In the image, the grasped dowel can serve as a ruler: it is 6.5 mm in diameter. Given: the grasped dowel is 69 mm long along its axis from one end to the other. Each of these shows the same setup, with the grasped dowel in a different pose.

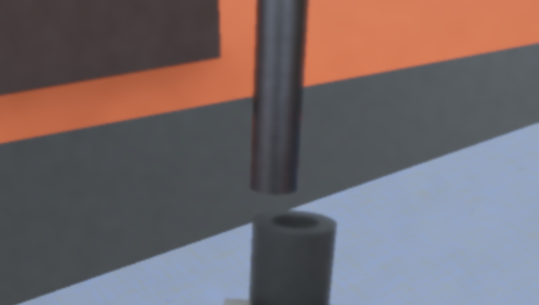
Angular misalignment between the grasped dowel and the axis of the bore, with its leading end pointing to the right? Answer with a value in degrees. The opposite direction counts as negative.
1
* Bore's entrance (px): (294, 221)
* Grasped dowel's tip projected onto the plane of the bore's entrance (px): (271, 221)

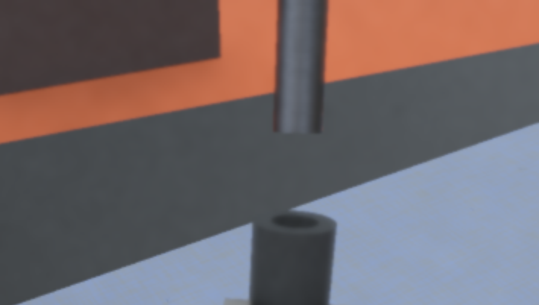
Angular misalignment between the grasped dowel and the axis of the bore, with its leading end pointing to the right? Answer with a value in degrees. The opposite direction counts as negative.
2
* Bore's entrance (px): (294, 221)
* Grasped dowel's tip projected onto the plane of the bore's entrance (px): (291, 223)

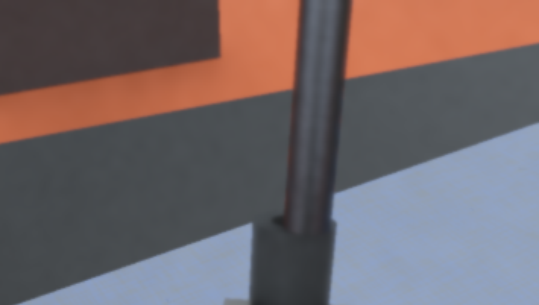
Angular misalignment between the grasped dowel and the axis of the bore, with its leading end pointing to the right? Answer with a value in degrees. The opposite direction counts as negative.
0
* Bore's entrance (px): (294, 221)
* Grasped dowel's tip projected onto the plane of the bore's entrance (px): (306, 228)
